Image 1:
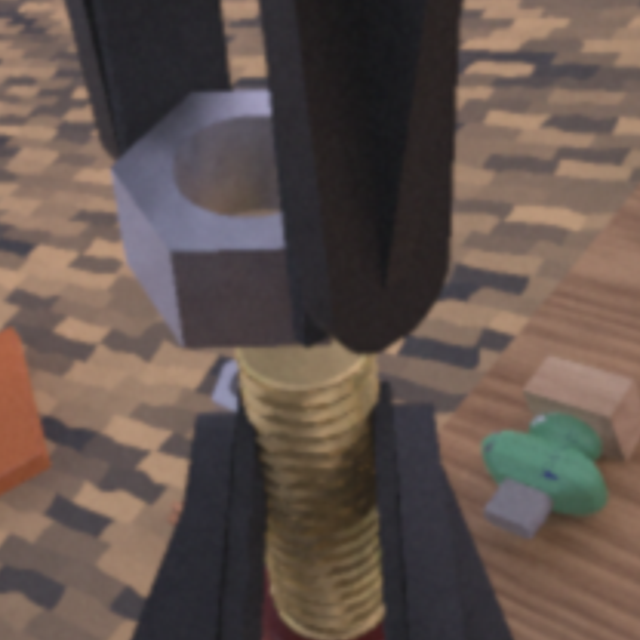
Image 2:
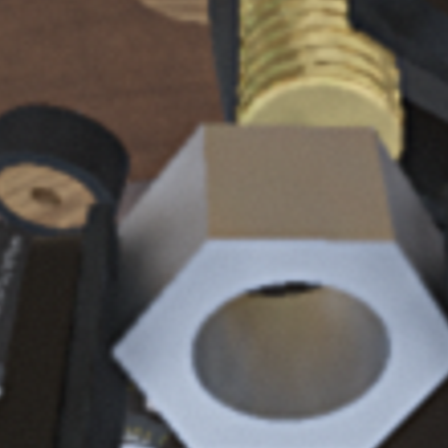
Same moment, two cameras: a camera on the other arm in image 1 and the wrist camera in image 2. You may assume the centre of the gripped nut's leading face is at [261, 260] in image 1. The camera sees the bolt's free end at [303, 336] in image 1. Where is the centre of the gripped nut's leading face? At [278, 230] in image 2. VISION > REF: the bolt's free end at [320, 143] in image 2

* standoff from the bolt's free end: 9.2 mm
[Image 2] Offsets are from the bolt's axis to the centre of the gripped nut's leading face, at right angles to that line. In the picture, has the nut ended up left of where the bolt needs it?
Yes
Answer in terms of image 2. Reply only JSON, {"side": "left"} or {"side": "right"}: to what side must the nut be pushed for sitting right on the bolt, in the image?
{"side": "right"}
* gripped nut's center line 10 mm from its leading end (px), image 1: [255, 190]
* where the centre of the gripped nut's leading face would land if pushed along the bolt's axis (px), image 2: [277, 158]
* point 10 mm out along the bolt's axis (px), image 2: [324, 222]
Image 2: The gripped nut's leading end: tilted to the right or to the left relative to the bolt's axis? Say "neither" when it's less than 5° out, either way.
neither
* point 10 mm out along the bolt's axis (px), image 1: [295, 267]
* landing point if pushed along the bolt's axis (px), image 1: [269, 323]
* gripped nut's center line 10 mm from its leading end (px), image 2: [287, 319]
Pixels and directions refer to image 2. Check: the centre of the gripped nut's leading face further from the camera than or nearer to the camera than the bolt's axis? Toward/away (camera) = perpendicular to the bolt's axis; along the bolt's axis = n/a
further
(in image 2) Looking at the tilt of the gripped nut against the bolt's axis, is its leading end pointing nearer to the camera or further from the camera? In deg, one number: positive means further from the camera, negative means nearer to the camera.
0
